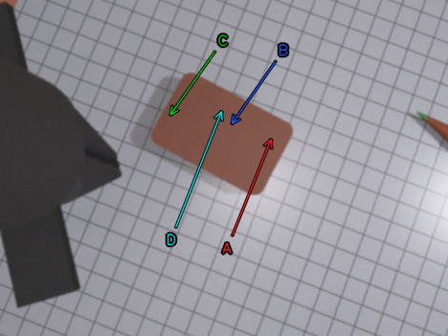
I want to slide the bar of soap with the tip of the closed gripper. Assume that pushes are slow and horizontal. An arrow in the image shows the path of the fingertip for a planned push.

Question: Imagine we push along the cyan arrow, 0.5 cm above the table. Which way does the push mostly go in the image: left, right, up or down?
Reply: up

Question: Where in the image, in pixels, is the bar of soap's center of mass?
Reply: (223, 135)

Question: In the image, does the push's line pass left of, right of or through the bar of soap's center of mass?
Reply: Left of it

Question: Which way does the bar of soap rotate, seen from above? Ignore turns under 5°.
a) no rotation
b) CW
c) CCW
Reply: b
